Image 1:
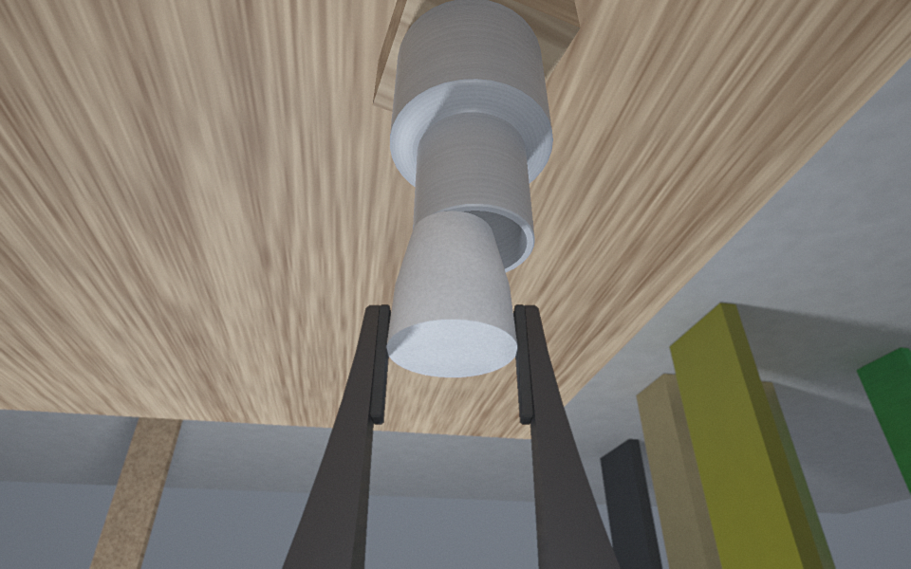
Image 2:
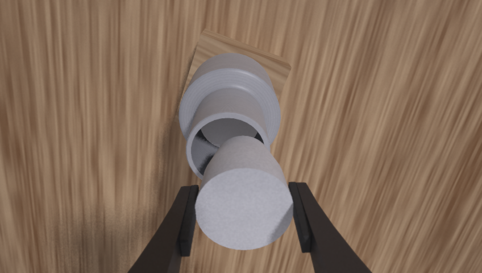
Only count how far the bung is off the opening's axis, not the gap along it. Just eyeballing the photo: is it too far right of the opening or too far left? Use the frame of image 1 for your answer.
It's too far left.
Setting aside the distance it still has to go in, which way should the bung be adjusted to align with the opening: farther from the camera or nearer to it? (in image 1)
Farther
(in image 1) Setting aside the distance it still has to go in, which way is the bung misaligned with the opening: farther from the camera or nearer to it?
Nearer
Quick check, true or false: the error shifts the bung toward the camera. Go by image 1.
True
